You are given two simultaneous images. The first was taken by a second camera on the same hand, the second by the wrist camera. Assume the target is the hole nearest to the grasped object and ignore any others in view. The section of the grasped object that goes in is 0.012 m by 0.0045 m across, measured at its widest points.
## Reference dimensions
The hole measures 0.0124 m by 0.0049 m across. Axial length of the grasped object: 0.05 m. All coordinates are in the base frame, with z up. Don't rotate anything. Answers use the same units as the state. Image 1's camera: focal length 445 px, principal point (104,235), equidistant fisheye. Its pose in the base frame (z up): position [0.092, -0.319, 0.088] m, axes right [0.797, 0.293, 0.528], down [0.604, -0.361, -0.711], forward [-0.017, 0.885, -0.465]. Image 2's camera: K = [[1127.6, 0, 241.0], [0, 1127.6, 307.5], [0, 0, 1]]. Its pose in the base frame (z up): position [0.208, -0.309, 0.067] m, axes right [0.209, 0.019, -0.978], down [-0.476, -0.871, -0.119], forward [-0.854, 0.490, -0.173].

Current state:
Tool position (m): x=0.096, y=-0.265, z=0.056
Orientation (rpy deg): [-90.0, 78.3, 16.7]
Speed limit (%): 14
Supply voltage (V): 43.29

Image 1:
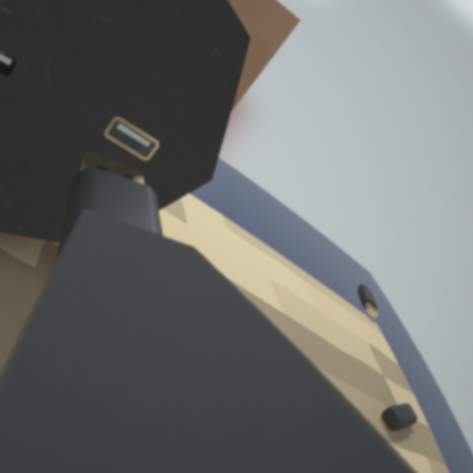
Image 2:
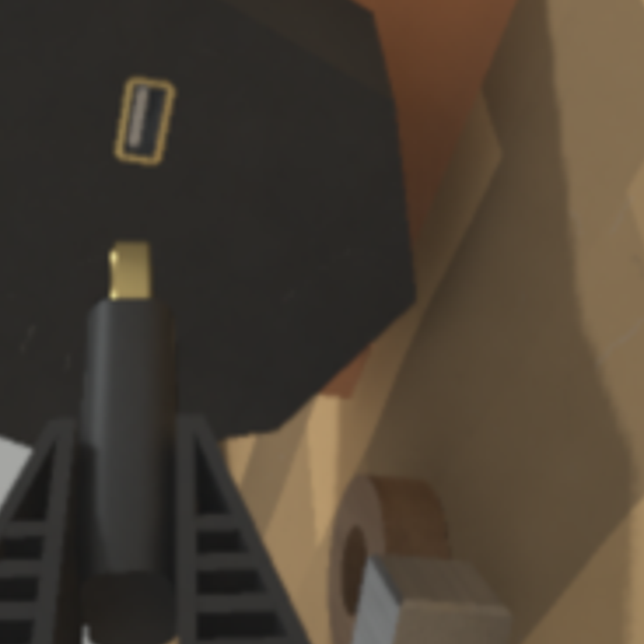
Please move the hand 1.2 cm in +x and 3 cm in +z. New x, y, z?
x=0.108, y=-0.265, z=0.086
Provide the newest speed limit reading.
14%
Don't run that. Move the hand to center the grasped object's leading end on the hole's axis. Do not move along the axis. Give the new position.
x=0.101, y=-0.264, z=0.056
